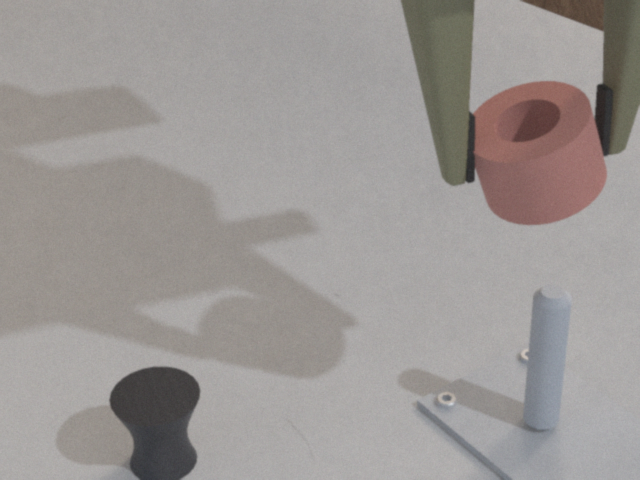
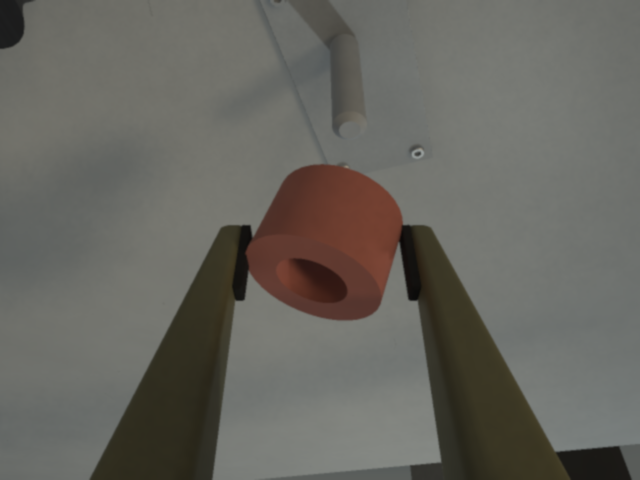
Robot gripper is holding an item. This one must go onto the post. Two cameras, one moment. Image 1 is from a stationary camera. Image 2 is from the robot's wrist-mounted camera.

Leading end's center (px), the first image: (545, 183)
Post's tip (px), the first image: (553, 291)
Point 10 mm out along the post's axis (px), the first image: (556, 257)
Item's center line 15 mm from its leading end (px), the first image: (530, 132)
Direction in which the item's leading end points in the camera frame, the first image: [0.33, 0.71, 0.62]
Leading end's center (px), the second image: (339, 212)
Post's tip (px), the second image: (349, 130)
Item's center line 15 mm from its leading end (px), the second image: (317, 267)
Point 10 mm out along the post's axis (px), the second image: (351, 156)
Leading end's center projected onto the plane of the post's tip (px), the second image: (336, 124)
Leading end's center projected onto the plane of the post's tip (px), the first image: (536, 290)
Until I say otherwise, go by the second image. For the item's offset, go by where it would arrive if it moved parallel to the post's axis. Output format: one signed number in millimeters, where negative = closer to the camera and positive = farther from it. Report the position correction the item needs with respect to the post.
2.1
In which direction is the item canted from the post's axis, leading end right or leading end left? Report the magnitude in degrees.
Right, 18.8°
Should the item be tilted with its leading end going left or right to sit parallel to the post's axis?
Left
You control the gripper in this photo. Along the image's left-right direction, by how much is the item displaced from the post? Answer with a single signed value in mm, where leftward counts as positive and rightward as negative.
+3.4 mm
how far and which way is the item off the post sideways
3.4 mm left
